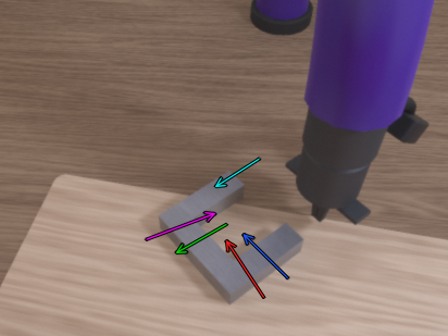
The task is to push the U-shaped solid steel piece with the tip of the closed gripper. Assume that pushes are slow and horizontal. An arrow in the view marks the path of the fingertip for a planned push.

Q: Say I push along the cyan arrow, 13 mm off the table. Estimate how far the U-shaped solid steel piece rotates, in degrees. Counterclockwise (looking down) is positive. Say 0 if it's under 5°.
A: 11
